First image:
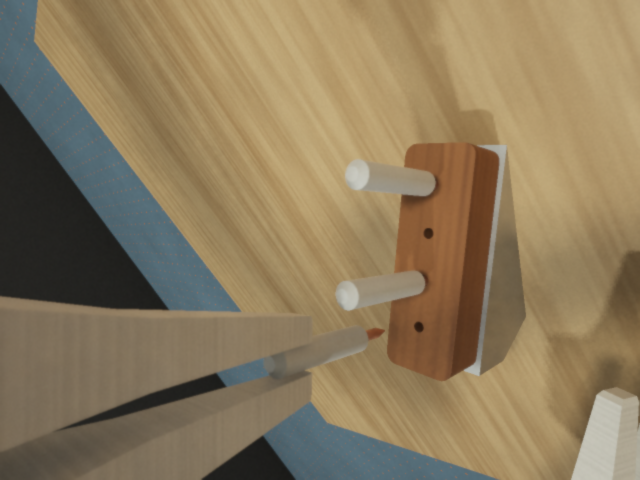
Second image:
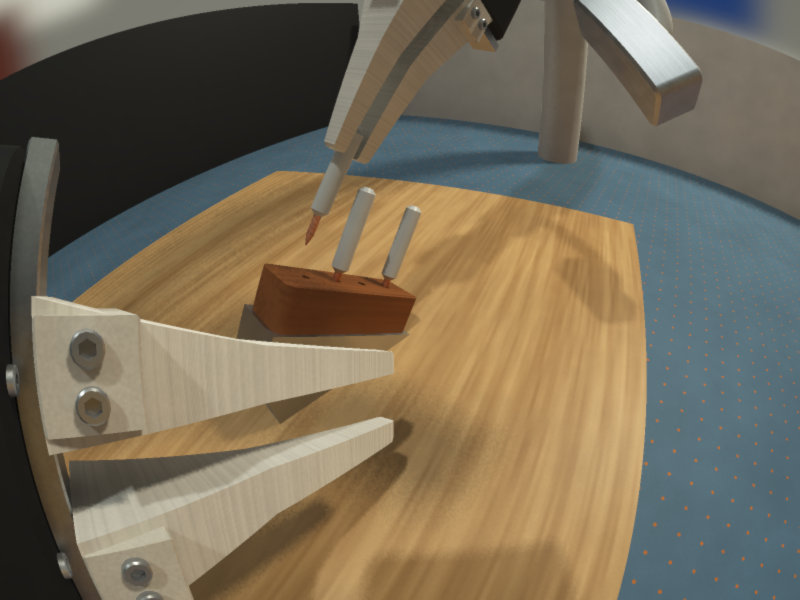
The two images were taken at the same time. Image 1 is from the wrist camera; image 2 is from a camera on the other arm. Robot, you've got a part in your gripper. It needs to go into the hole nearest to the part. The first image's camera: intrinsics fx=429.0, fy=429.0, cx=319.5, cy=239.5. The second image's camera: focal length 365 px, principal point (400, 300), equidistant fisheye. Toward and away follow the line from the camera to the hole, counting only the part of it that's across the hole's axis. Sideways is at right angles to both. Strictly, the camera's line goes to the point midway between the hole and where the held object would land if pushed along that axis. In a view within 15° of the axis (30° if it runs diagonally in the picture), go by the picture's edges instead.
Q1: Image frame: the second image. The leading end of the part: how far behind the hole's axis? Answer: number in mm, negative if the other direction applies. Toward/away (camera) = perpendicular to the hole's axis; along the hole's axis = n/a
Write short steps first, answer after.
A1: The second image: leading end at (305, 245), hole at (305, 277)
The first image: leading end at (384, 330), hole at (418, 326)
Let g be the gap along the axis, d the offset away from the second image's camera, and s the offset to the right in the second image
s ≈ -4.1 mm
In the second image it looks 12.4 mm out along the axis: 0.97 g + 0.26 d = 12.4
In the first image it looks -2.5 mm across the axis (down is positive): -0.92 d - 0.39 s = -2.5
Solving: g = 11.6 mm, d = 4.5 mm
So: +4.5

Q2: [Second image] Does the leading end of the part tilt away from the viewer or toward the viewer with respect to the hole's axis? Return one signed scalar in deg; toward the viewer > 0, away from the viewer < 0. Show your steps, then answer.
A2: If it were straight, the part would be seen about 80° from end-on
It's seen about 79° from end-on
Its rear end leans 80 - 79 = 1° toward the viewer, so its leading end points away from the viewer
So: -1
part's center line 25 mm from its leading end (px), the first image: (338, 343)
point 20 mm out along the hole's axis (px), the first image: (385, 338)
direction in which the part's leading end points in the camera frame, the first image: [0.64, 0.01, 0.77]
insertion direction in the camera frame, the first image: [0.68, -0.03, 0.73]
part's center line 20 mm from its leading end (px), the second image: (323, 200)
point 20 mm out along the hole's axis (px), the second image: (320, 231)
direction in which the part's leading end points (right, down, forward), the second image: [-0.41, 0.88, 0.23]
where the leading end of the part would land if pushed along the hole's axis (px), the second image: (297, 271)
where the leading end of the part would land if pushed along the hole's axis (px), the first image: (403, 324)

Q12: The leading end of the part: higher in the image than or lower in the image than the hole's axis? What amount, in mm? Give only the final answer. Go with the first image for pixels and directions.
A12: 2.4 mm higher

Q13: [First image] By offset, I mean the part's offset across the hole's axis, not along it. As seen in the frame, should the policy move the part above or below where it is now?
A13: Below
